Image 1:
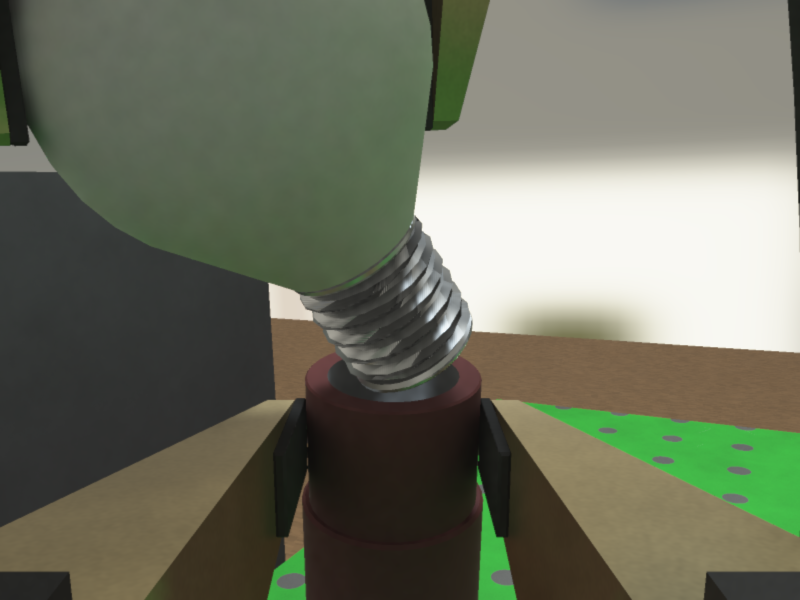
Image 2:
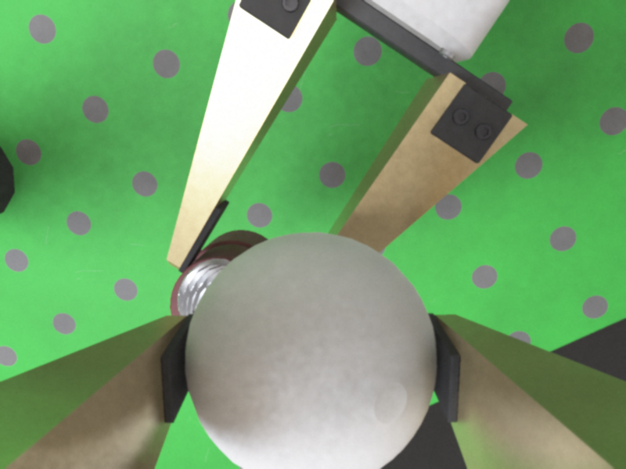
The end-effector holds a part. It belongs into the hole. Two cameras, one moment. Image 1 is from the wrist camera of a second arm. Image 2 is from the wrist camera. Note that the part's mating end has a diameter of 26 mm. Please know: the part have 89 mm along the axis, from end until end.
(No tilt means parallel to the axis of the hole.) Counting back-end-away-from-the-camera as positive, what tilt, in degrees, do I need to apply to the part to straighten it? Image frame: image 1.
18 degrees
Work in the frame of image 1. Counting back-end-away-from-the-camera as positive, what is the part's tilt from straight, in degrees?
-18 degrees
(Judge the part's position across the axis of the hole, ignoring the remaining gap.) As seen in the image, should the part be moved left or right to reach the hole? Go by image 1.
Left
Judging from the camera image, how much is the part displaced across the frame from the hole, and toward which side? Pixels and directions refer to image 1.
4.1 mm toward the right
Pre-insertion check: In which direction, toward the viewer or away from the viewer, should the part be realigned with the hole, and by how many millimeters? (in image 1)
Away from the viewer, 4.5 mm
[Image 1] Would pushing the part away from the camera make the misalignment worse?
No
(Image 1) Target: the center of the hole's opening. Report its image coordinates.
(393, 373)
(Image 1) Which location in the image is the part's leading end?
(414, 345)
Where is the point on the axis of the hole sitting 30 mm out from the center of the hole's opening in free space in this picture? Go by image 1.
(394, 226)
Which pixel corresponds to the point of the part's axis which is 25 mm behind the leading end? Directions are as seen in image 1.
(350, 245)
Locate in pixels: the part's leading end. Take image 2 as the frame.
(213, 296)
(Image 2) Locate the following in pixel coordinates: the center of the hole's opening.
(220, 307)
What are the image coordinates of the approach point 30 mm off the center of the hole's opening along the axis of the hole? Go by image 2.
(203, 335)
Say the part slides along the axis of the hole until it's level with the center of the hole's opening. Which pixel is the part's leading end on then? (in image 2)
(217, 290)
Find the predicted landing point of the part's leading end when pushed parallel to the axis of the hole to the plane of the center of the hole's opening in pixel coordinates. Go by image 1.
(414, 383)
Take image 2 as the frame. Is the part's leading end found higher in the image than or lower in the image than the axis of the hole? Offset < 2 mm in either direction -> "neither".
Higher
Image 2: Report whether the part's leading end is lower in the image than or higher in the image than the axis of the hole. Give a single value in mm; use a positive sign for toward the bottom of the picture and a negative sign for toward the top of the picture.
-6.0
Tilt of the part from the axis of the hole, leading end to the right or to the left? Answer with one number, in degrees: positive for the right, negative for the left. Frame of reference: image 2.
-33
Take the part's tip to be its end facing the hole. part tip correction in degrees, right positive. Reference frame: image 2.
33
